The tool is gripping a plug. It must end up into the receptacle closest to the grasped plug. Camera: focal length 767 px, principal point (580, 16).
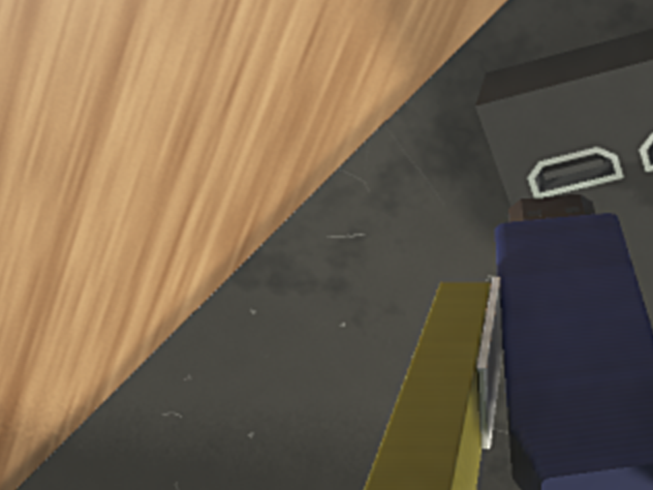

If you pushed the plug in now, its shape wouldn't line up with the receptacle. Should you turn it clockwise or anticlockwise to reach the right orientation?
Turn it anticlockwise.
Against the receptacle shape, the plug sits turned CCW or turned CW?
CW
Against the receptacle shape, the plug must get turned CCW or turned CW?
CCW
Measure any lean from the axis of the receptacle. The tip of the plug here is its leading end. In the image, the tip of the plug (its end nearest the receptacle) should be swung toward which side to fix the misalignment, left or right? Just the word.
right
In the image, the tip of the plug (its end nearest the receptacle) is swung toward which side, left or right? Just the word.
left
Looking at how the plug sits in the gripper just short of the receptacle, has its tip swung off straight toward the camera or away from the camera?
Its tip has swung 5° toward the camera.
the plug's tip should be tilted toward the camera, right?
no
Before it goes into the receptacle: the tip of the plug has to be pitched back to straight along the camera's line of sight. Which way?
Away from the lens
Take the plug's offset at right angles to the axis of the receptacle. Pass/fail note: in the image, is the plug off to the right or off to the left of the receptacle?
Off to the left
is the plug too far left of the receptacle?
yes
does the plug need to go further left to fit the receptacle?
no
